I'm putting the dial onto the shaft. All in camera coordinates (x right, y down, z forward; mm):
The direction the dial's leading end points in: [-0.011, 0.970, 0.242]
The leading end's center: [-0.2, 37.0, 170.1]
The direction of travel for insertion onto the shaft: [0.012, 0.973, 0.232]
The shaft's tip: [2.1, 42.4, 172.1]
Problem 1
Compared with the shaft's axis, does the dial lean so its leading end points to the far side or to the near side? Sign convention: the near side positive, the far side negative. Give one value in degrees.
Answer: -1
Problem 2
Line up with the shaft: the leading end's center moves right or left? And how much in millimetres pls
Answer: right, 2.2 mm
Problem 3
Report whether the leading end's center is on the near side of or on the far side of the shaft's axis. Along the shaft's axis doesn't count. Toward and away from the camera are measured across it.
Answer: near side
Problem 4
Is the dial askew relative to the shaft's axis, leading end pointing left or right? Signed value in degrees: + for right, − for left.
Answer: -1
